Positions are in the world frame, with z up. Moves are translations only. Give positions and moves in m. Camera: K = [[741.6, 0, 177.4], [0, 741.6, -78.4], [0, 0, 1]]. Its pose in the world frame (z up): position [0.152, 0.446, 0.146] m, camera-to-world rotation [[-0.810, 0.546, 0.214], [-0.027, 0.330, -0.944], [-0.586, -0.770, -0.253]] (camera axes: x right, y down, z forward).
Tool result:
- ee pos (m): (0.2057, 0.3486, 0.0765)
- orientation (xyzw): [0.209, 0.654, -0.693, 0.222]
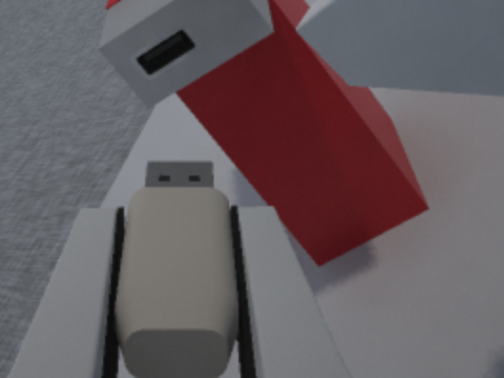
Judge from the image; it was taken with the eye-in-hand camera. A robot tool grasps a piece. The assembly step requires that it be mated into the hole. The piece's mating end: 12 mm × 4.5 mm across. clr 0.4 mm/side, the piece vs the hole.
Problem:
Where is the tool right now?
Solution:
(0.2057, 0.3486, 0.0765)

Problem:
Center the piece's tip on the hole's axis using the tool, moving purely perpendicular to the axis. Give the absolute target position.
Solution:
(0.2034, 0.3486, 0.0861)
